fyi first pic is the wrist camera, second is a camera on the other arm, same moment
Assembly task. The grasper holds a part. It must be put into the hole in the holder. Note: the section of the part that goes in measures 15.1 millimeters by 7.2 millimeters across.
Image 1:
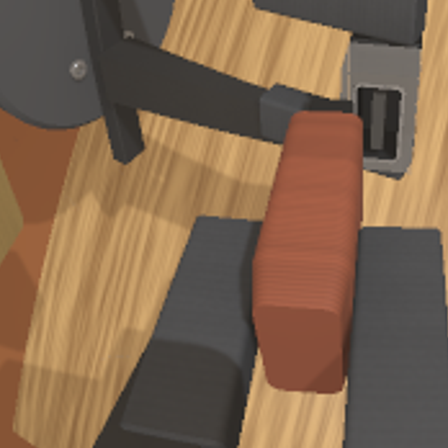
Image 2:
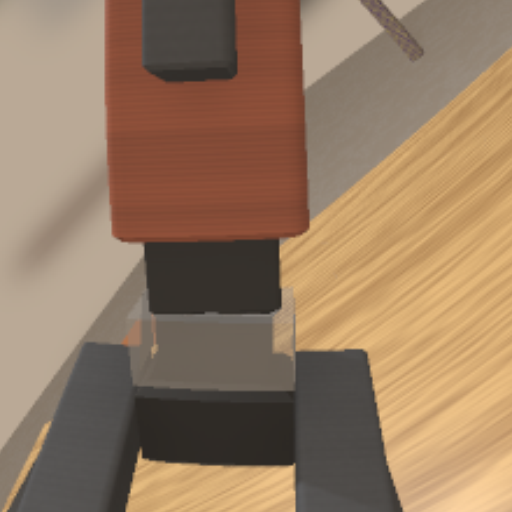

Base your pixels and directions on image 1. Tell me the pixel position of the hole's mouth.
[377, 125]
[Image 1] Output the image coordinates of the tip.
[332, 135]
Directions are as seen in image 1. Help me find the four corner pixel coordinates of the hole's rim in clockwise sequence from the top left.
[357, 86], [401, 90], [396, 160], [354, 156]
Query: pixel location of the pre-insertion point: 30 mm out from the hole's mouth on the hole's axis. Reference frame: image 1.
[355, 256]
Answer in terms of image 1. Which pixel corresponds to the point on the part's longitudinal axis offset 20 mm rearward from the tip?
[321, 215]
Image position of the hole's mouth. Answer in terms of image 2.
[215, 302]
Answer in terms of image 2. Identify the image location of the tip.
[217, 304]
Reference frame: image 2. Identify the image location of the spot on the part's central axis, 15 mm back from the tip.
[209, 178]
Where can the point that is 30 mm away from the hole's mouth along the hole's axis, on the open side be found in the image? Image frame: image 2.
[211, 72]
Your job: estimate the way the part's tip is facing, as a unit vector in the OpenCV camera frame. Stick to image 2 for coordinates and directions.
[0.04, 1.00, 0.01]
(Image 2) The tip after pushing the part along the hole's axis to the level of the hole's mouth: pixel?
[217, 325]
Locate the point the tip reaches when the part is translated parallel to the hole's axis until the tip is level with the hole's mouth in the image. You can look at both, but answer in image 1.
[335, 126]
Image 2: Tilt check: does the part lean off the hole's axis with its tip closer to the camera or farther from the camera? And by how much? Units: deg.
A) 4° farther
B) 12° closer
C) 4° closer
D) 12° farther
C
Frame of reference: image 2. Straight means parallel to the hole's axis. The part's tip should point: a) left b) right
a
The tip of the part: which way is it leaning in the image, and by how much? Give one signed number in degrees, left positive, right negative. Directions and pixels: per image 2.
-2°
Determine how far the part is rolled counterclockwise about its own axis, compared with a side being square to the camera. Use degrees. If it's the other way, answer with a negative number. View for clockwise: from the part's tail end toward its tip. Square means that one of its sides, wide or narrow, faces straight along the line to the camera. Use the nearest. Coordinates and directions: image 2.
-6
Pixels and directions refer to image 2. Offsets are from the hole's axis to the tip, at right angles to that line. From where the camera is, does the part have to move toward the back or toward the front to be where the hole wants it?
back
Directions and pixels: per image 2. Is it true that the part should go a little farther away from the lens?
Yes
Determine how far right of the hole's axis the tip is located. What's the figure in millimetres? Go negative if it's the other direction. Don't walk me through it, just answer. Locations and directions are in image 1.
-7.1
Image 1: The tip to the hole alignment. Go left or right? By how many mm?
7.1 mm right
